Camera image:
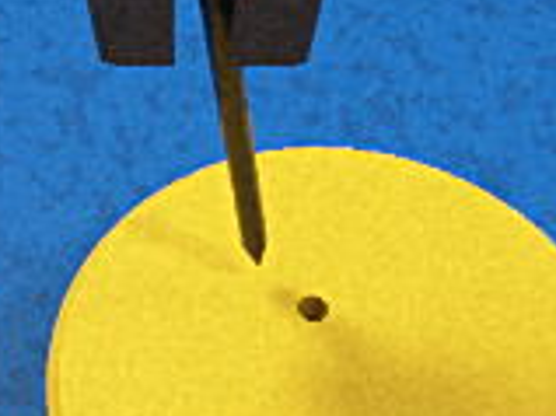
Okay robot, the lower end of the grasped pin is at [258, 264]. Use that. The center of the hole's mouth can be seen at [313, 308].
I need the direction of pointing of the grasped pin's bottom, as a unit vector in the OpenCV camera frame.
[0.14, 0.45, 0.88]

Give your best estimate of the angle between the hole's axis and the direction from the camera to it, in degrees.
33 deg

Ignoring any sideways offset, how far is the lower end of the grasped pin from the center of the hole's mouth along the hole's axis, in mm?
3.1 mm

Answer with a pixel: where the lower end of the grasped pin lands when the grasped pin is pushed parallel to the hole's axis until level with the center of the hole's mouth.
[255, 281]

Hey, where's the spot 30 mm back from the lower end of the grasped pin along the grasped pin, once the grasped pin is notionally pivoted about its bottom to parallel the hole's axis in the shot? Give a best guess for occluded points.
[293, 70]

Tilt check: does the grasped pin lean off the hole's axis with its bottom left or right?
Right

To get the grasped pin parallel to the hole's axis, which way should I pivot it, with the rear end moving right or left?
Right

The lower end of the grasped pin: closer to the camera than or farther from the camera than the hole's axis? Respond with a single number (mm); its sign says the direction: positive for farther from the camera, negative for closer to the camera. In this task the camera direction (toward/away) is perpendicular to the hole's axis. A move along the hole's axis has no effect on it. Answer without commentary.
1.8

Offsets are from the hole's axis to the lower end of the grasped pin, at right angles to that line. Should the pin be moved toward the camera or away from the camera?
toward the camera
